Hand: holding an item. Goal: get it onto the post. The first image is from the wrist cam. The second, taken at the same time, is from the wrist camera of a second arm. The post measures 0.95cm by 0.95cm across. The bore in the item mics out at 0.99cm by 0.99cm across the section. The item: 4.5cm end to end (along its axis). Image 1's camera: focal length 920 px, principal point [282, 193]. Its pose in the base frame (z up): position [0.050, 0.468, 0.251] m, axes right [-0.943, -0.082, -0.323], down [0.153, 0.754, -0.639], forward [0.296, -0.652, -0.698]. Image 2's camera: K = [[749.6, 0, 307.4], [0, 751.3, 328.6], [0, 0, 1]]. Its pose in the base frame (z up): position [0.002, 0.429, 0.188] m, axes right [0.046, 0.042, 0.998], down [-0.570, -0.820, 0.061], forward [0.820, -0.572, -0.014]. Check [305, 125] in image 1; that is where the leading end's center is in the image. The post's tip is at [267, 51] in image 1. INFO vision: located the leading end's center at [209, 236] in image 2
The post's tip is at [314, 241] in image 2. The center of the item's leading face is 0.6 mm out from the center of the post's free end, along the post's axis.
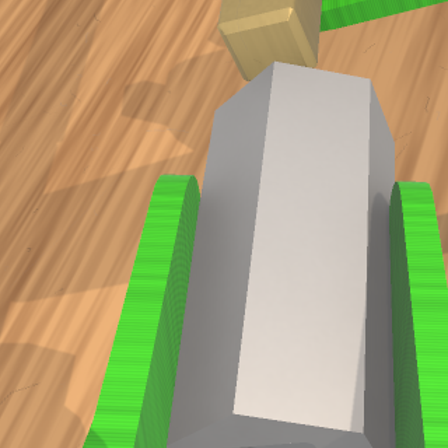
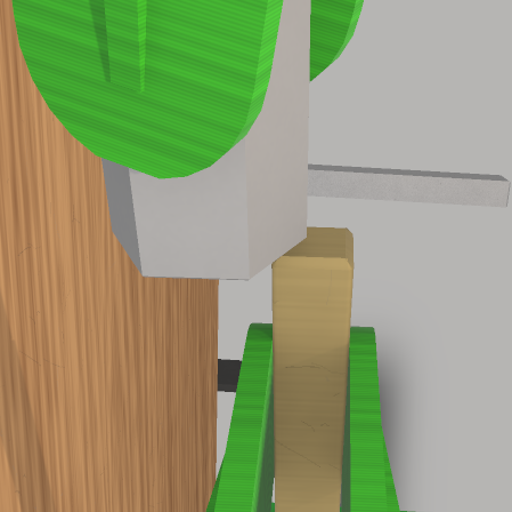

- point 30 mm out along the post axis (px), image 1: [240, 261]
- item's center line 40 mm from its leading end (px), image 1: [282, 420]
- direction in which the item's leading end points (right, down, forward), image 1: [0.07, -0.77, 0.63]
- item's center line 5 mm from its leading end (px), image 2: [206, 197]
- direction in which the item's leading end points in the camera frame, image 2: [-0.02, 0.82, 0.57]
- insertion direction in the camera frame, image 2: [-0.02, 0.82, 0.57]
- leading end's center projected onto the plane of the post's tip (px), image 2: [209, 240]
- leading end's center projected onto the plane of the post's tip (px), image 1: [306, 122]
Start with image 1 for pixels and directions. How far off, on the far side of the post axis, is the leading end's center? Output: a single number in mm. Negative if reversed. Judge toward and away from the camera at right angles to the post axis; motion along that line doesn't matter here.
11.1
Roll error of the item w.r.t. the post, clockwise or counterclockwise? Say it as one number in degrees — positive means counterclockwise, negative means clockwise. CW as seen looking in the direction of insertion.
0.2
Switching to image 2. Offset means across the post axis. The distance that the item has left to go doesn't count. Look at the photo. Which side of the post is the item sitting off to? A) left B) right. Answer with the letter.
A
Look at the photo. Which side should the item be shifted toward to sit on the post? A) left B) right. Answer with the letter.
B
